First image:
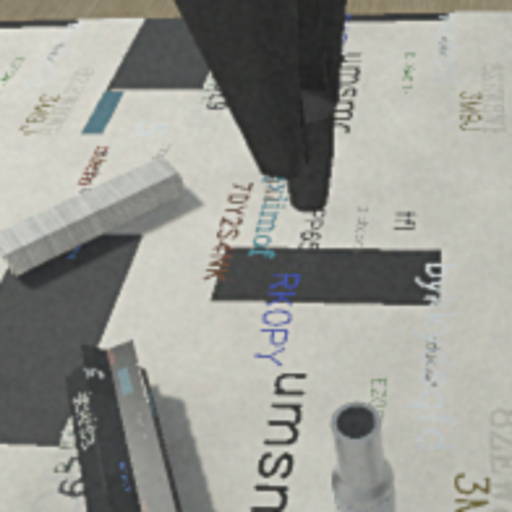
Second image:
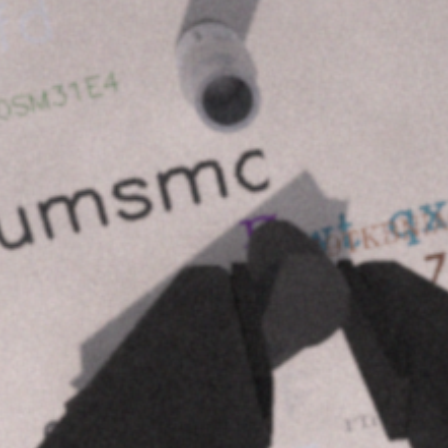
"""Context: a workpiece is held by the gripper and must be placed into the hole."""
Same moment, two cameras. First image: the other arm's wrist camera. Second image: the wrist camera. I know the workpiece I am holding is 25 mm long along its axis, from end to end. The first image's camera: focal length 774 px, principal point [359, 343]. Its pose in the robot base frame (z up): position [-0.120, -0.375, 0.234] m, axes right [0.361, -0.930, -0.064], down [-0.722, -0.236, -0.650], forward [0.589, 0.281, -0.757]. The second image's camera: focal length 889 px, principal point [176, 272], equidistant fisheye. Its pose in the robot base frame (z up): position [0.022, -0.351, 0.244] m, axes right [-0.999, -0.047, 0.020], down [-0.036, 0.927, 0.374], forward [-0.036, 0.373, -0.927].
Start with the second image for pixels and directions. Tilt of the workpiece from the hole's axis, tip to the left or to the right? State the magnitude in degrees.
Right, 1 deg

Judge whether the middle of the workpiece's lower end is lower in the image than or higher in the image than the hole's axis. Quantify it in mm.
Lower, 5 mm

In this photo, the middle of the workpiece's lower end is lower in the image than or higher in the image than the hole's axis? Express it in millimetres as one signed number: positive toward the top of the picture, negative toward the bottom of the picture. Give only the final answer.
-5

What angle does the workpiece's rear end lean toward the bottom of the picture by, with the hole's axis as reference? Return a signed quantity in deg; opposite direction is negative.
-5

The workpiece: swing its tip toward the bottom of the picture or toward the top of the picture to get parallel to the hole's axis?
Up

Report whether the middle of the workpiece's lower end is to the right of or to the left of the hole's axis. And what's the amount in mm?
Right, 1 mm
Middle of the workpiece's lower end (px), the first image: [308, 200]
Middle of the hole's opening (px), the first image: [355, 422]
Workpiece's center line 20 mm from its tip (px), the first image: [306, 124]
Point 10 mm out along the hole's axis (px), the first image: [353, 402]
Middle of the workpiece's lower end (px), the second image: [276, 248]
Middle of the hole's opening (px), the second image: [227, 100]
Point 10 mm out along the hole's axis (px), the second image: [231, 109]
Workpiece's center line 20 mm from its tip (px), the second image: [295, 290]
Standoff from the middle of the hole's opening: 86 mm
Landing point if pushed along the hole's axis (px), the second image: [230, 120]
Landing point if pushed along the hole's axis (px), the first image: [340, 420]

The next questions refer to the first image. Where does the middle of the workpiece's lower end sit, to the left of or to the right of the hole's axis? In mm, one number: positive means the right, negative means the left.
-5

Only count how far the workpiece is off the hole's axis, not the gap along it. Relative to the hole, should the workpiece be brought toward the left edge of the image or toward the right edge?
It should be brought toward the right edge.

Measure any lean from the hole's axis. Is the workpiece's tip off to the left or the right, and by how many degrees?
The left, 5°

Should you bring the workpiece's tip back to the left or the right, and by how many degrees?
The right, 5°
